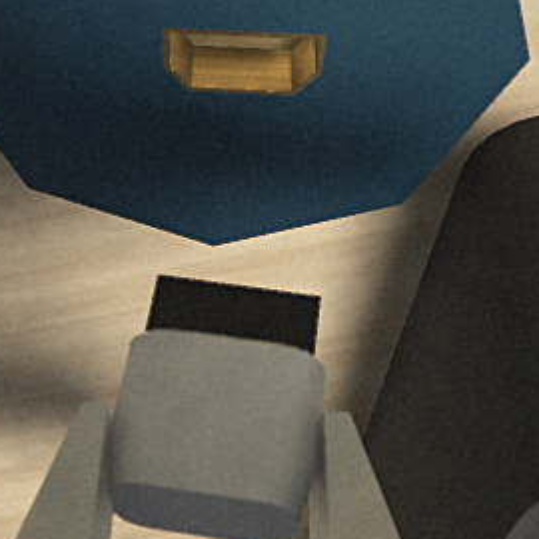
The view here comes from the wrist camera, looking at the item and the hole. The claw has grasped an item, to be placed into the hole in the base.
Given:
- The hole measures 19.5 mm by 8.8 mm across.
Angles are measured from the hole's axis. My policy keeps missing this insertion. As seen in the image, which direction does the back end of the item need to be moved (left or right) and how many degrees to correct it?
Right, 7 degrees

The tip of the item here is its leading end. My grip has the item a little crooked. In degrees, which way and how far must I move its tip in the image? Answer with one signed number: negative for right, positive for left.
7°

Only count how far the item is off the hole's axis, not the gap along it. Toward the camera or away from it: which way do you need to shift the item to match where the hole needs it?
Toward

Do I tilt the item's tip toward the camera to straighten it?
No.

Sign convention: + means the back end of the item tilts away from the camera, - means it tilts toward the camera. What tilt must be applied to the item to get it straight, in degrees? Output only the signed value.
-4
